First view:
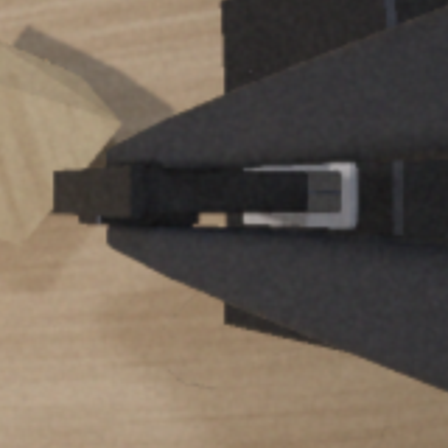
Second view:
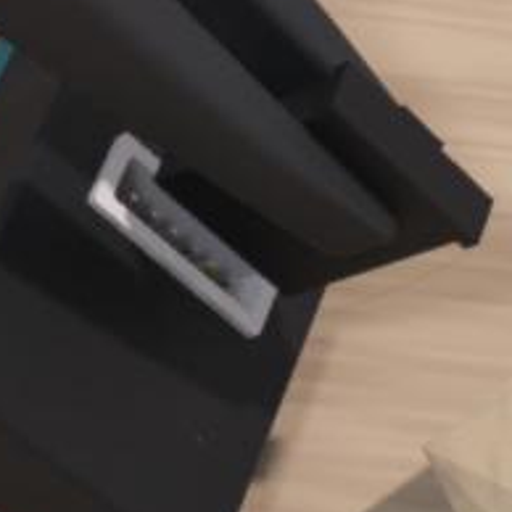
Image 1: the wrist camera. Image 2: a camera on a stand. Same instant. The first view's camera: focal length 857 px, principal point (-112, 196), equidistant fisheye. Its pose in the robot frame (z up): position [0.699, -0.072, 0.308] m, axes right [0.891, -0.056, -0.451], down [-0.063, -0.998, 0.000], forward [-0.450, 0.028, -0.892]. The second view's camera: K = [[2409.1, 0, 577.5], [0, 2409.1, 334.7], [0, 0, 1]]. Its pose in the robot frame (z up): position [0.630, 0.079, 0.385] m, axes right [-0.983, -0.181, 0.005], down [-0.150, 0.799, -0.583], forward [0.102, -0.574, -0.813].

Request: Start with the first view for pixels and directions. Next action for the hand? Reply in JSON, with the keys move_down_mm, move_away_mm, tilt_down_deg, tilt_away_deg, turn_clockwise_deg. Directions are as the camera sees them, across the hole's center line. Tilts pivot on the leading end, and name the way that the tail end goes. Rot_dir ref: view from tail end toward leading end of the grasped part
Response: {"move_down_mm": 0.0, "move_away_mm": 0.0, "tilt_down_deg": 0, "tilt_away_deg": 0, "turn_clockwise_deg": 0}

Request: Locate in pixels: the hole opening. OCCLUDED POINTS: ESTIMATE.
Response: (292, 192)

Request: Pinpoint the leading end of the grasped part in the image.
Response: (262, 192)

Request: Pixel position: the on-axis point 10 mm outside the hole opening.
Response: (238, 192)

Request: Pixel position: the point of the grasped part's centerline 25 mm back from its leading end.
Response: (108, 191)

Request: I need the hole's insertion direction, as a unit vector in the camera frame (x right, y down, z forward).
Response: [0.98, 0.00, 0.22]

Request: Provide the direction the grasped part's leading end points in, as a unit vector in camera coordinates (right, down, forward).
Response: [0.98, 0.00, 0.22]

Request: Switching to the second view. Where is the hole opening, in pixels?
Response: (192, 235)

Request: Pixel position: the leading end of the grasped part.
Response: (228, 222)

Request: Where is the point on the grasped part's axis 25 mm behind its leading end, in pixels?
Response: (393, 162)

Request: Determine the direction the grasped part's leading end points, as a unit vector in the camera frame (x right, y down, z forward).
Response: [-0.75, 0.21, 0.62]

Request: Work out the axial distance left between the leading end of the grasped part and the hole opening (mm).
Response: 5.8 mm

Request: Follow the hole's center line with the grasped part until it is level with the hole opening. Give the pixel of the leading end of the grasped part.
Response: (192, 235)

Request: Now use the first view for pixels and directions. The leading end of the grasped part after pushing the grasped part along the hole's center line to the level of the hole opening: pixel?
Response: (292, 192)

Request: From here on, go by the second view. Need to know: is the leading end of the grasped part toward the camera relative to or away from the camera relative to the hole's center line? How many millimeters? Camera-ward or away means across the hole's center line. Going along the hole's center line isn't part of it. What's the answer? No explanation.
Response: 0.0 mm
